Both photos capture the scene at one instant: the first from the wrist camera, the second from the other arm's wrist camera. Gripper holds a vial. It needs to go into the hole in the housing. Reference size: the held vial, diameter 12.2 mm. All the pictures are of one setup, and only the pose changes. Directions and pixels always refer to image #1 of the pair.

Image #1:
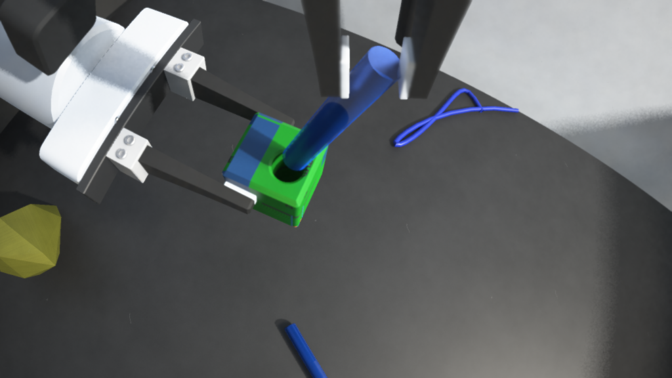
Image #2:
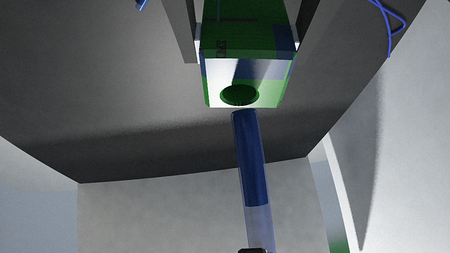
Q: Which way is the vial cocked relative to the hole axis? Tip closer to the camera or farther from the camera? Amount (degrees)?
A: 0°

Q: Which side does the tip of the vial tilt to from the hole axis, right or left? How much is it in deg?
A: left, 20°

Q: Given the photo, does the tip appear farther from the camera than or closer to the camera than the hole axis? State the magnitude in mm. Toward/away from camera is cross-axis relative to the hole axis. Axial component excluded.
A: farther, 0.7 mm

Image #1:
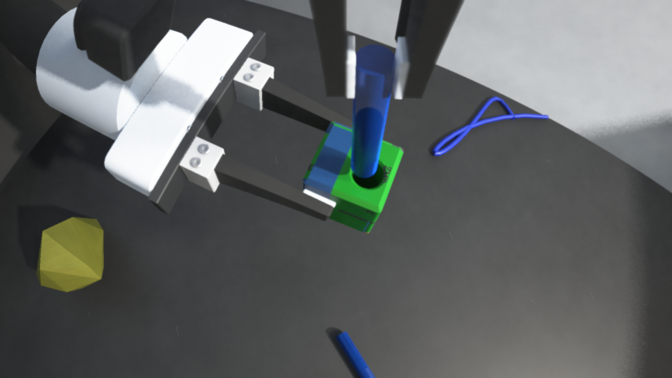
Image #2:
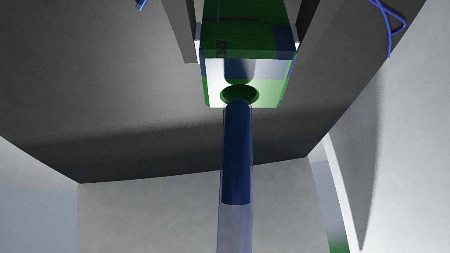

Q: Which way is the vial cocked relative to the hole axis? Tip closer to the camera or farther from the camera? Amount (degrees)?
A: farther, 2°

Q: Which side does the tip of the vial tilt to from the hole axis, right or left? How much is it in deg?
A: right, 4°

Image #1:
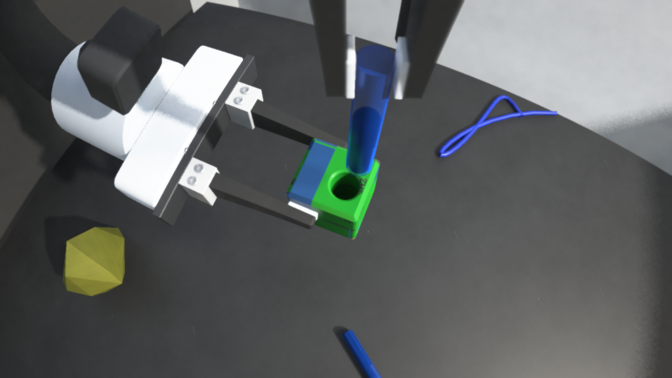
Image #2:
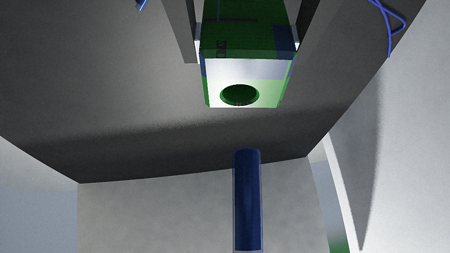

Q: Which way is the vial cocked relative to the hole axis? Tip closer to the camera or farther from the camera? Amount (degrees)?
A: farther, 1°

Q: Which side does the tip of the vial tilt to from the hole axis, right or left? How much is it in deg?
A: left, 2°

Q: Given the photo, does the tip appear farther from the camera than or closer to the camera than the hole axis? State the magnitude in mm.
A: farther, 0.7 mm

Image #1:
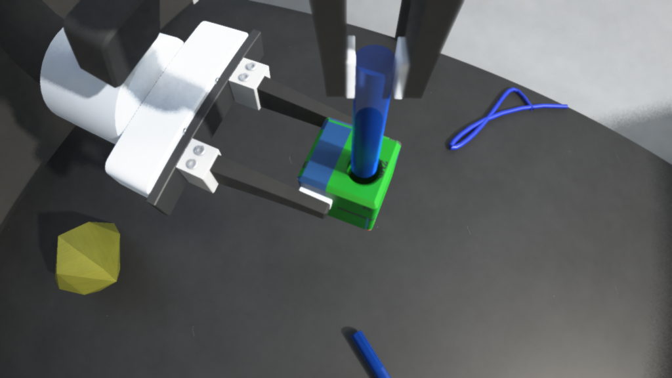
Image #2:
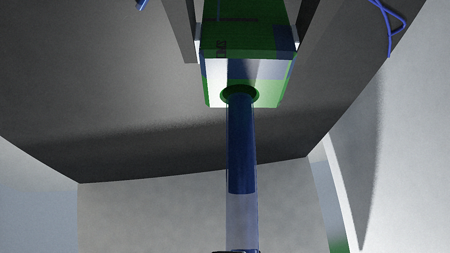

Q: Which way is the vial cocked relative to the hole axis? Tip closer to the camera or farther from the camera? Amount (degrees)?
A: 0°

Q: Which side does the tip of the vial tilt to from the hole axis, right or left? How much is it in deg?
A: 0°

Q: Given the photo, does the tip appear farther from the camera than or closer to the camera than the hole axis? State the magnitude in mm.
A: 0.0 mm

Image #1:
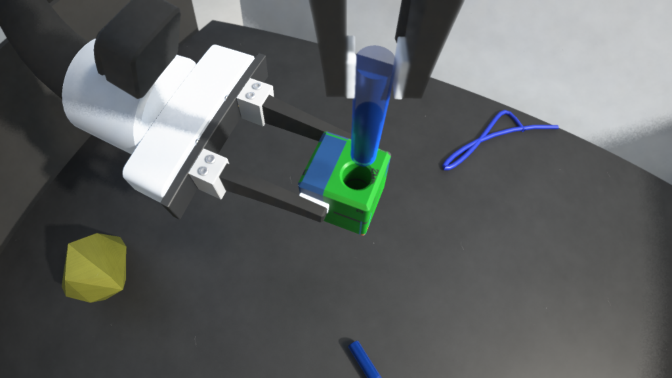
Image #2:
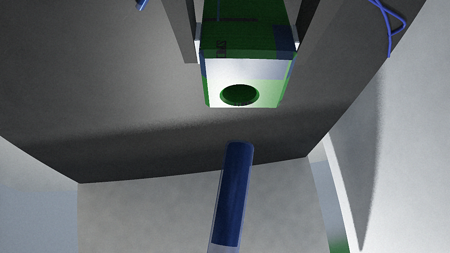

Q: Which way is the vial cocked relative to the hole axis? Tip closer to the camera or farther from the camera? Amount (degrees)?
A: farther, 10°

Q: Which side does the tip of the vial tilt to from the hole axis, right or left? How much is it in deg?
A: left, 1°

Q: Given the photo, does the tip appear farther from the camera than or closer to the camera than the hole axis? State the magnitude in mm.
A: closer, 0.8 mm

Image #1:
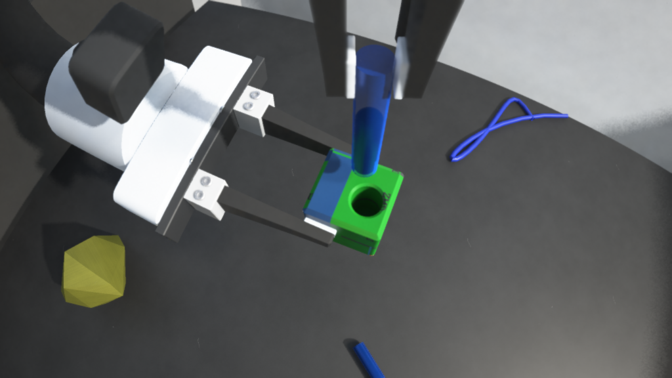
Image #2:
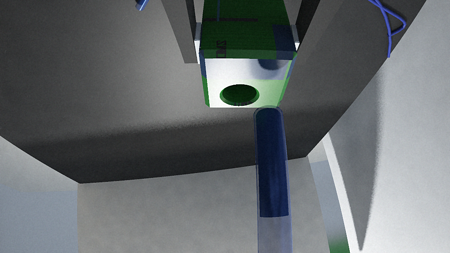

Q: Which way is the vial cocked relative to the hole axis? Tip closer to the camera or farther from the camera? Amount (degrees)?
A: 0°

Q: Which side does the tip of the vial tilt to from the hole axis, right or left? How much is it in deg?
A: 0°

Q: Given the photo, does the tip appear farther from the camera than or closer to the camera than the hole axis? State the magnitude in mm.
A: farther, 12.3 mm
